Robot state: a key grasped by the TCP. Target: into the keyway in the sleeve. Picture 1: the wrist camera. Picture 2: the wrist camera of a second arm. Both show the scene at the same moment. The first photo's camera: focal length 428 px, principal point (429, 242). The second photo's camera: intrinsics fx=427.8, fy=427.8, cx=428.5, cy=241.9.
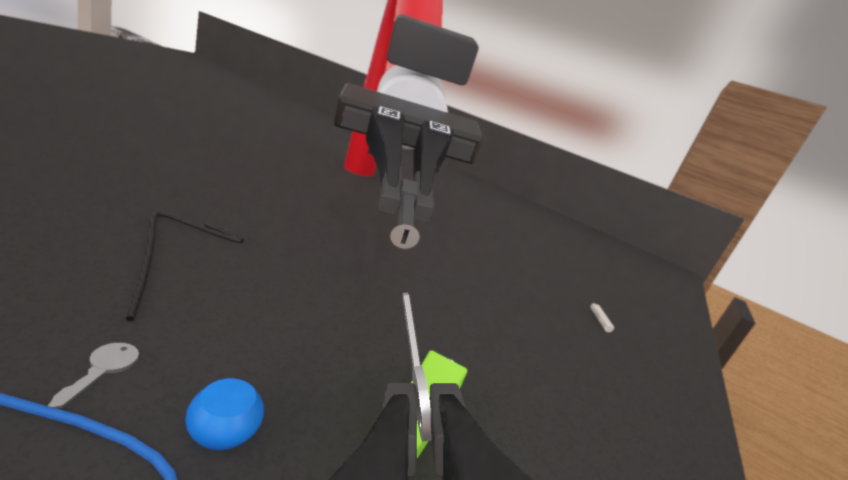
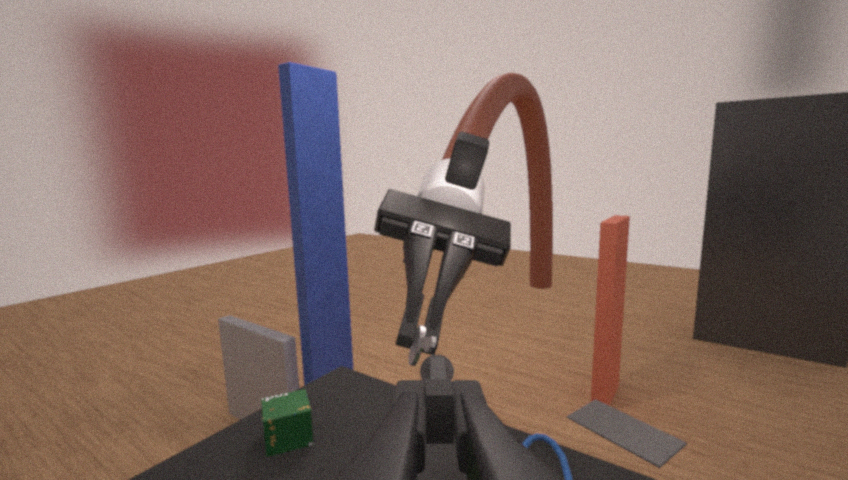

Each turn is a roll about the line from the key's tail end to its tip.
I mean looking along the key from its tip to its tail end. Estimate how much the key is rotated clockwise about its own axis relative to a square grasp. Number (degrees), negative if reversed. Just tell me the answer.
-1.3

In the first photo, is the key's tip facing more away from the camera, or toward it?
away
